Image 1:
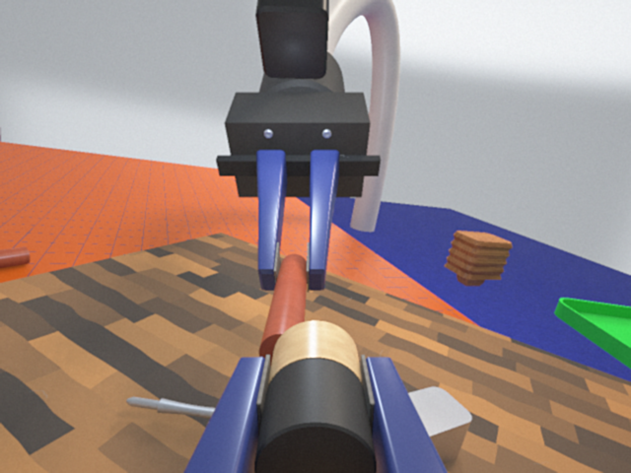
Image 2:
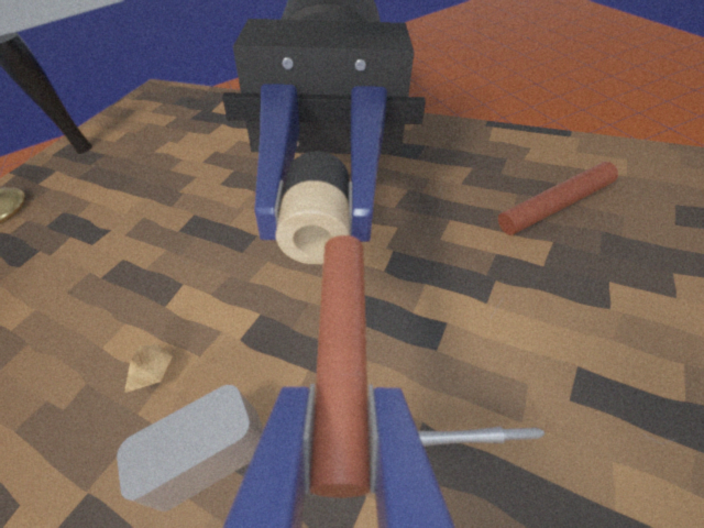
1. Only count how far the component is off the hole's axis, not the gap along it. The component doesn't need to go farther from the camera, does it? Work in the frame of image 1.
No, it doesn't.
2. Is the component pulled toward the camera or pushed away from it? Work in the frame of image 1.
pushed
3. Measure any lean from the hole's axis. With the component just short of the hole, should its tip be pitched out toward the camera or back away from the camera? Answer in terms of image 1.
Back away from the camera
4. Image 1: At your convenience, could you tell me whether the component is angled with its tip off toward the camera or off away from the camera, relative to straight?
Toward
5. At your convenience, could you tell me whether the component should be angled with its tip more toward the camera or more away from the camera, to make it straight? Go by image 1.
Away
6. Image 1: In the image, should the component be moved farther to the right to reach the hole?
Yes
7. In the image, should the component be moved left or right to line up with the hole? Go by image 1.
Right
